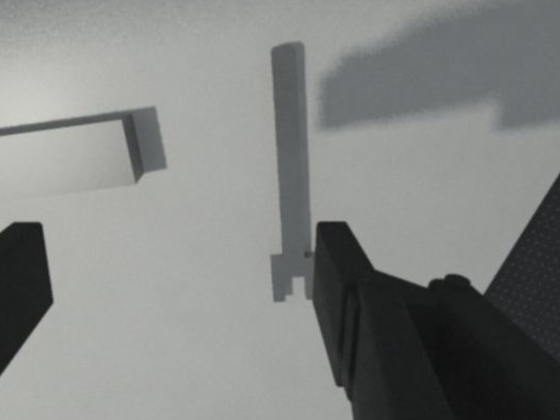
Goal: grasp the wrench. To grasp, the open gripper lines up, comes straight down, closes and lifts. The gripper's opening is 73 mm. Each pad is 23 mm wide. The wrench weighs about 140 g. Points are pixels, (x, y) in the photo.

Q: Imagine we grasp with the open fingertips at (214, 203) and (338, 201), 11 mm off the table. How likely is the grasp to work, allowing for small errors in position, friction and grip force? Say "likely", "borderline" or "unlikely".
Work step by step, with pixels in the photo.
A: Way in: clear.
Between the pads: nothing. They close 3 mm short of it.
Answer: unlikely
